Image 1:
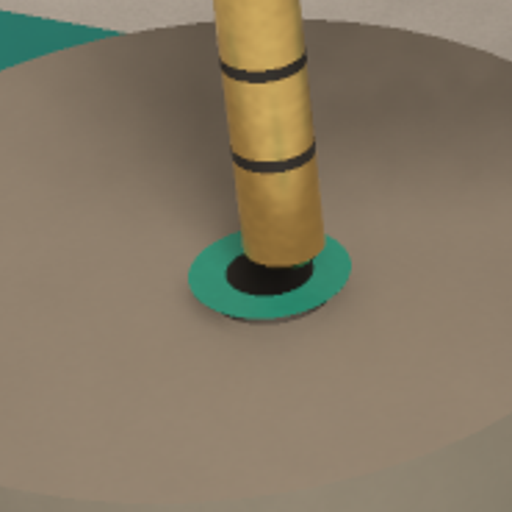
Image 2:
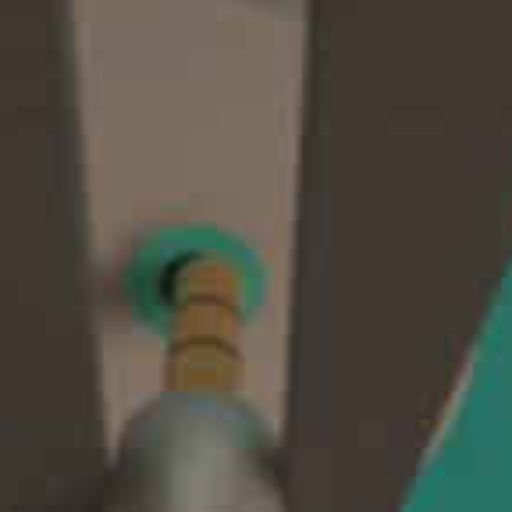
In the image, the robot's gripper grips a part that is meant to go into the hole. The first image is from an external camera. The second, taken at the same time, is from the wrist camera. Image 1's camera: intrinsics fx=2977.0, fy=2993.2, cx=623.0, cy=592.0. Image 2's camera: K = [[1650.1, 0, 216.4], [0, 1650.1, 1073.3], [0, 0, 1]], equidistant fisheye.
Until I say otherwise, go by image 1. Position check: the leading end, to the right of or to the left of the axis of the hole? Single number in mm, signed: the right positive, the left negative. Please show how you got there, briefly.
Leading end at [285, 255], hole at [269, 271]
Gap along the axis ≈ 2.3 mm
Pushed straight in, it lands at [288, 280]
Its miss has a component of 17.5 px to the right
Scale that way ≈ 12.89 px/mm
Offset = 17.5 / 12.89 = 1.4 mm
Answer: 1.4

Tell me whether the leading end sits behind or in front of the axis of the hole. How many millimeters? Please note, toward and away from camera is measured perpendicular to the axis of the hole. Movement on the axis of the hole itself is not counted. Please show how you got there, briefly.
Image 1: leading end at [285, 255], hole at [269, 271]
Image 2: leading end at [209, 281], hole at [195, 285]
Let g be the gap along the axis, d the offset away from image 1's camera, and s the offset to the right in image 1
s ≈ 1.4 mm
In image 1 it looks 1.1 mm out along the axis: 0.83 g + 0.56 d = 1.1
In image 2 it looks 1.3 mm across the axis (right is positive): -0.99 d - 0.16 s = 1.3
Solving: g = 2.4 mm, d = -1.5 mm
Answer: 1.5 mm in front

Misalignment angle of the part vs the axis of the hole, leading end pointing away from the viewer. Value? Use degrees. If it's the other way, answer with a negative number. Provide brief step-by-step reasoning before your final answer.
Leading end at [285, 255]
20 mm back along its center line: [258, 19]
If it were straight, that would be at [257, 24]
The difference has a component of 5.8 px away from the viewer
At about 6.83 px/mm, that's 5.8 / 6.83 = 0.8 mm
Its rear end leans asin(0.8 / 20) = 2° that way, so its leading end points toward the viewer
Answer: -2
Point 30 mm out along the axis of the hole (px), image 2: [197, 459]
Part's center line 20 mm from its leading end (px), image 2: [202, 392]
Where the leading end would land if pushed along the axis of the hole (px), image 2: [209, 270]

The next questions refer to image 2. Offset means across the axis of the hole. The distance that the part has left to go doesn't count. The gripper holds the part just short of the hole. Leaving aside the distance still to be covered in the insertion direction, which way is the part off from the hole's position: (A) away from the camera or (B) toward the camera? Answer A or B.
B

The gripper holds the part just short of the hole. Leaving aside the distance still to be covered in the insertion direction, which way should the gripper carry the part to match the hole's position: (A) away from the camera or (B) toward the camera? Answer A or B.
A

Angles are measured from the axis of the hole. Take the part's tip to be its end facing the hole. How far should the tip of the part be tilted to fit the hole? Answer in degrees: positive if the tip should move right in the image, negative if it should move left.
-2°

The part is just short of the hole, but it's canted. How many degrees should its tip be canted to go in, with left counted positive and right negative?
+2°
